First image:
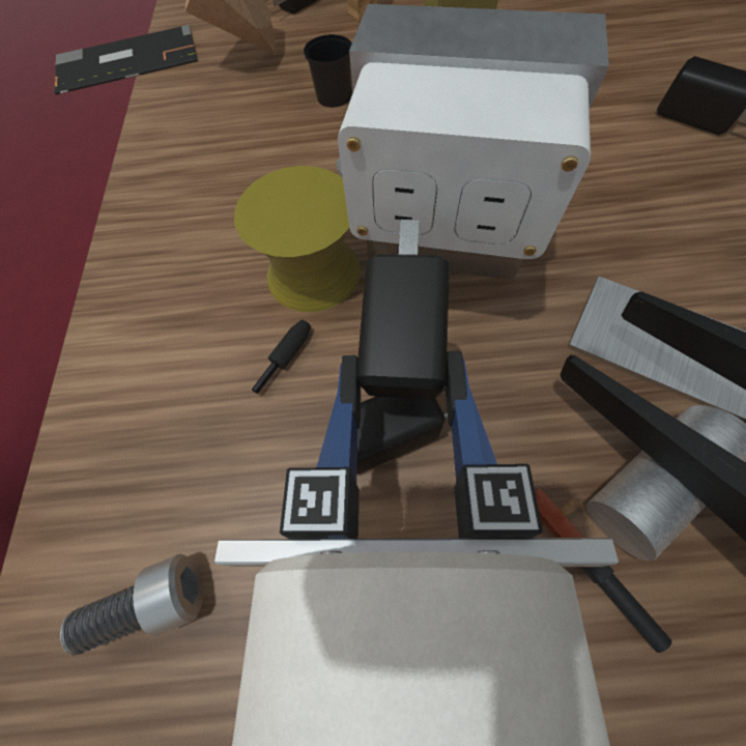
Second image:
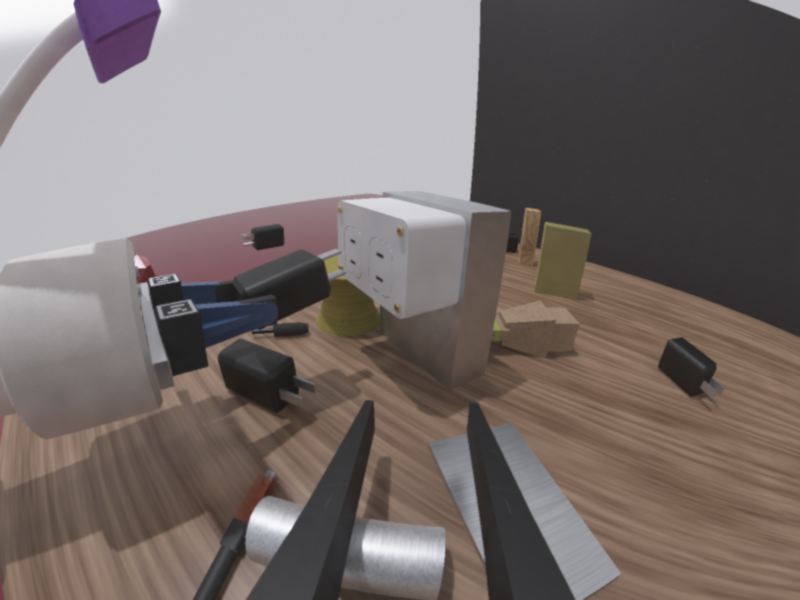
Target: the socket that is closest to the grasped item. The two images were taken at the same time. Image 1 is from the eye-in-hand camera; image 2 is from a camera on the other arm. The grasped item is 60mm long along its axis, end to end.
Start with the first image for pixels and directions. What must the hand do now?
Tilt the grasped item's back end 8 degrees left and 9 degrees toward the camera, pivoting on its leading end. Shift the grasped item 4.3 mm left and 2.6 mm toward the camera. Then guide it straight in.
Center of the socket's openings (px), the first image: x=403, y=205
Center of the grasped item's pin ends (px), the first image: x=409, y=231
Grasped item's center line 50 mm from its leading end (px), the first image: x=402, y=362
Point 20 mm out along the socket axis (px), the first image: x=394, y=246
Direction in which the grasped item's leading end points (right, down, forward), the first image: [0.07, -0.97, 0.24]
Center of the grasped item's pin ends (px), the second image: x=341, y=261
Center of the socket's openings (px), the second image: x=352, y=251
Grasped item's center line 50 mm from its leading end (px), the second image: x=260, y=296
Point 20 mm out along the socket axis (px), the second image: x=320, y=256
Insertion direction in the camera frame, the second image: [0.83, -0.20, 0.53]
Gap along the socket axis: 9.1 mm
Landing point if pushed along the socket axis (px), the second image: x=355, y=258
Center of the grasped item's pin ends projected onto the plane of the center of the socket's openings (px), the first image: x=413, y=212
